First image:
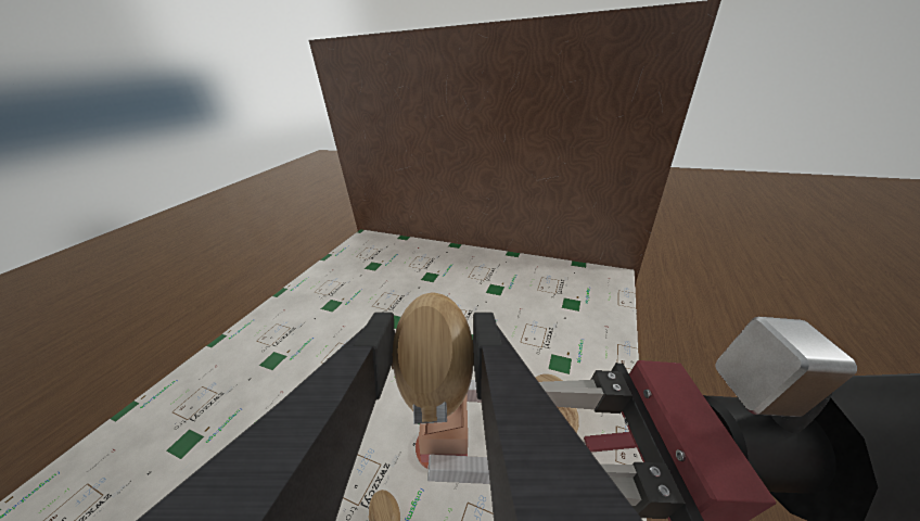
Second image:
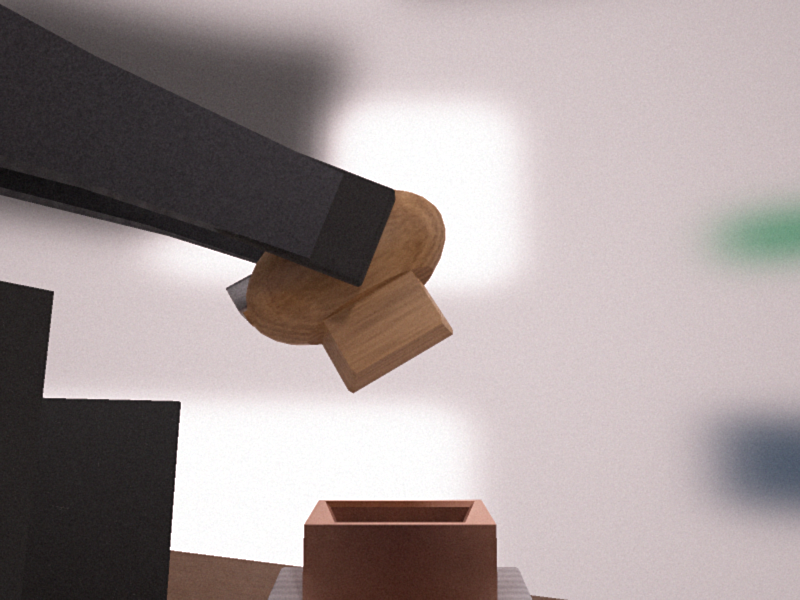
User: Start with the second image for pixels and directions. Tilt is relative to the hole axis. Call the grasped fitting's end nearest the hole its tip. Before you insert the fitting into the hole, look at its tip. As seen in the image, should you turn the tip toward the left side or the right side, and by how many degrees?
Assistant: The left side, 30 degrees
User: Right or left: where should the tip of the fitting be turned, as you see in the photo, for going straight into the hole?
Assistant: left
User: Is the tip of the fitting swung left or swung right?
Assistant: It's swung right.
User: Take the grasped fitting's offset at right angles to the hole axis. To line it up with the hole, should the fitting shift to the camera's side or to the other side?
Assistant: the other side
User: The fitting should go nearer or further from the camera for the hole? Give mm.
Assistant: Further, 2 mm.
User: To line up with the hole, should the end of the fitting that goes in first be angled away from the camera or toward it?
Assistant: away
